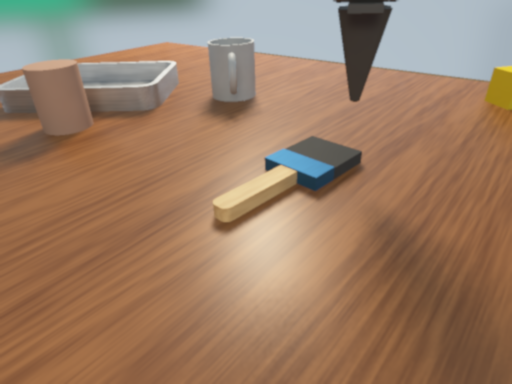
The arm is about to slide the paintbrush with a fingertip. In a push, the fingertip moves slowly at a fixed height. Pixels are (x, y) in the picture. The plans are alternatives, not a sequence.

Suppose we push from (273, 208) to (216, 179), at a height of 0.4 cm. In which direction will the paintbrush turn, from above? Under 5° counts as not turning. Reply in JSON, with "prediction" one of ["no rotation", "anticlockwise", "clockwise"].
{"prediction": "clockwise"}

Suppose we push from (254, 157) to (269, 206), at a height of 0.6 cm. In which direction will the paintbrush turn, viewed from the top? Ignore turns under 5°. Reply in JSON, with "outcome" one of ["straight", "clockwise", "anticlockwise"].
{"outcome": "anticlockwise"}

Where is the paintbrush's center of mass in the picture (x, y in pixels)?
(296, 169)

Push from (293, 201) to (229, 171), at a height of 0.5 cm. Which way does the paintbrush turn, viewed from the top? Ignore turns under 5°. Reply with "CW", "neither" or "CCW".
CW

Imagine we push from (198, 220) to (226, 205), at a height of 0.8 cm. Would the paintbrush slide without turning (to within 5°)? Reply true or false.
true

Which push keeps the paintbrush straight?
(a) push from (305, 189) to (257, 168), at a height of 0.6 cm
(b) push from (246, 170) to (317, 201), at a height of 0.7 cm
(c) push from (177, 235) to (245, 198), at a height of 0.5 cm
(c)

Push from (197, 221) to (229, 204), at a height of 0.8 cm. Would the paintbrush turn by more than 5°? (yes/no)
no
